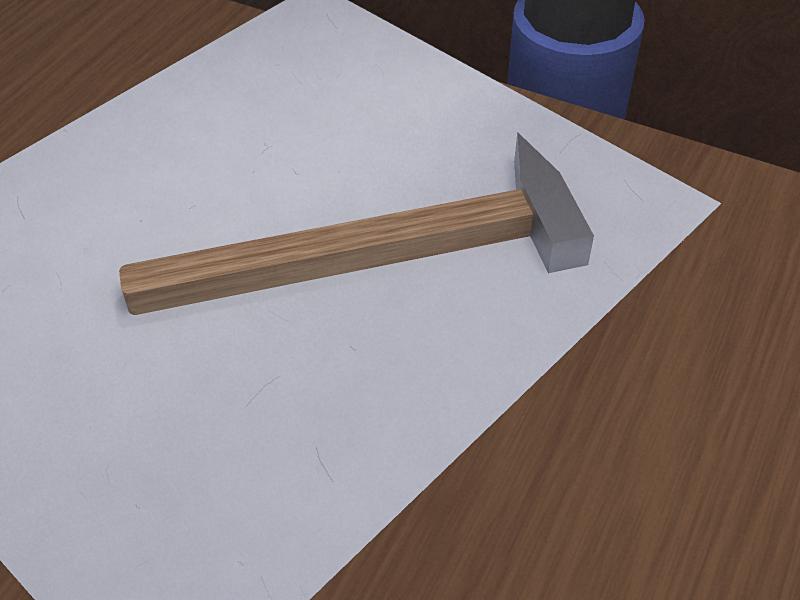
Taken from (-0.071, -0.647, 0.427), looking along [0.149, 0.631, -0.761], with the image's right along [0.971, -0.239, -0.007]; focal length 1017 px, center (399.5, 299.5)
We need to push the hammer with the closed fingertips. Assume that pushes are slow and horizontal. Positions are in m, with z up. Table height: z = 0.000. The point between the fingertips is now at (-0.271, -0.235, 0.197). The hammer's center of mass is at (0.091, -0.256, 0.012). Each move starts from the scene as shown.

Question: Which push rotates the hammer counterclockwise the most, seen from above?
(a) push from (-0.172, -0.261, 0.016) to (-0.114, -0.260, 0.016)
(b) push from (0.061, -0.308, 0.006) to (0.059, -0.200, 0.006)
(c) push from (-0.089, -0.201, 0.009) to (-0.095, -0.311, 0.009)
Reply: (c)

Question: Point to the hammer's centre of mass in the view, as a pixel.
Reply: (517, 214)

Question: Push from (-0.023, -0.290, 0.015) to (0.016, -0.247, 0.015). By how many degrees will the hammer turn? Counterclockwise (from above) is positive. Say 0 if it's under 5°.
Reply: -16

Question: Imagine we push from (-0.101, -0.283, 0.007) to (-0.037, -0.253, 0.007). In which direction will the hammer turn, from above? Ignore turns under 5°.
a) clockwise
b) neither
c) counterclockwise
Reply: a
